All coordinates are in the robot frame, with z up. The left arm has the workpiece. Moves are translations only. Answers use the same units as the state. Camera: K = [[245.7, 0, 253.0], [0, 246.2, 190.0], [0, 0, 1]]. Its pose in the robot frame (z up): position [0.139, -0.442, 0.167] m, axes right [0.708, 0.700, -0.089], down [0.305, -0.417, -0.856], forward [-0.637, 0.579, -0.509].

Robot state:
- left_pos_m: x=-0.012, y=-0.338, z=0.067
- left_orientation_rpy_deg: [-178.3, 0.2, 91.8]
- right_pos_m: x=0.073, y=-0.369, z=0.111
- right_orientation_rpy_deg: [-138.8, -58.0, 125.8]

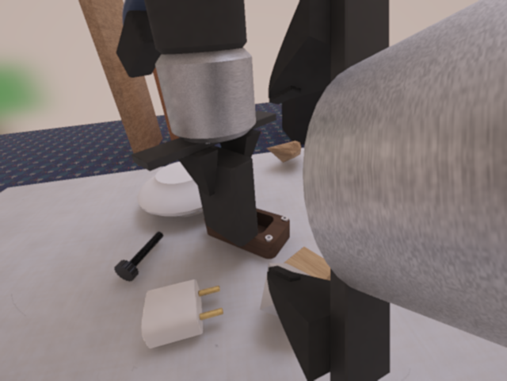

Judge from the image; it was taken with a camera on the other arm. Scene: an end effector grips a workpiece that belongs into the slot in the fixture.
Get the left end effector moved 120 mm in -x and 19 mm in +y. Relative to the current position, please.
x=-0.120, y=0.019, z=0.000
